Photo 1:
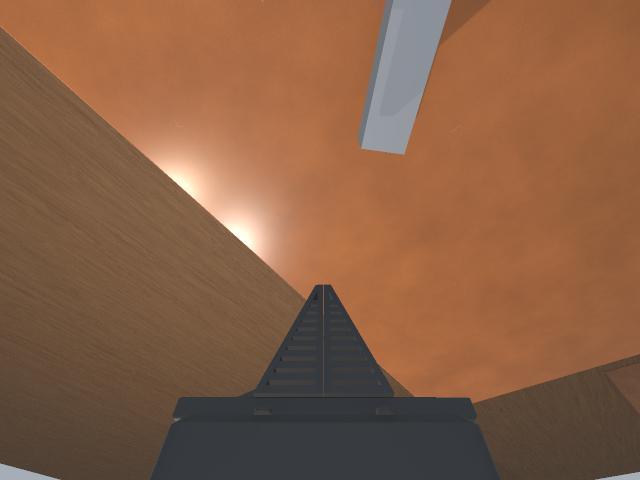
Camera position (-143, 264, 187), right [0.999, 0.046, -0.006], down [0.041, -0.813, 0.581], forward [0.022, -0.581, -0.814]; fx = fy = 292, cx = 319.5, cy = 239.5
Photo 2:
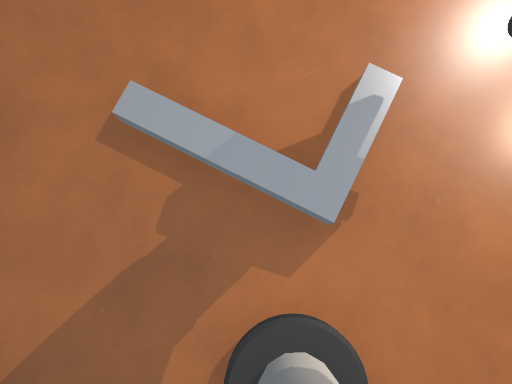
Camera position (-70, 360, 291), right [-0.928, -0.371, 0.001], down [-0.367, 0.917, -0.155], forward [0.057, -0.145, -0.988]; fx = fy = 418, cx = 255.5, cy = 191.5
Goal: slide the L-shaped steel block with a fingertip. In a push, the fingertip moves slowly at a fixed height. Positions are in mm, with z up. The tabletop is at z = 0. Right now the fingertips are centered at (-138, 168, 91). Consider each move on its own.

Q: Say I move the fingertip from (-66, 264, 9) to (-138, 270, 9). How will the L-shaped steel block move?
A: It slides, and turns clockwise by about 10° (seen from above).

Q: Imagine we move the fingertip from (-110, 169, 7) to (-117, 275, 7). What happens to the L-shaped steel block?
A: It slides, and turns clockwise by about 25° (seen from above).

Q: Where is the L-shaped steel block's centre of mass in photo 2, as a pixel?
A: (273, 144)

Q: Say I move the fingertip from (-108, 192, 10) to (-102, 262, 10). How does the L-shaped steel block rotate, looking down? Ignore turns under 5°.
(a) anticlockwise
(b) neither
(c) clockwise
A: c

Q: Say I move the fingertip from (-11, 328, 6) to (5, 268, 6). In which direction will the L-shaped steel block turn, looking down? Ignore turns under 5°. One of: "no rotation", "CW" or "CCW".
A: CW

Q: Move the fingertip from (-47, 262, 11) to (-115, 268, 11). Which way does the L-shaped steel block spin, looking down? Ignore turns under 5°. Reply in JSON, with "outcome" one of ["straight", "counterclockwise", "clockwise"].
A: {"outcome": "clockwise"}

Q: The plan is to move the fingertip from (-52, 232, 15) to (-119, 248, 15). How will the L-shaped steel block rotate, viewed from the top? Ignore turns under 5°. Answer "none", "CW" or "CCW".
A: CW
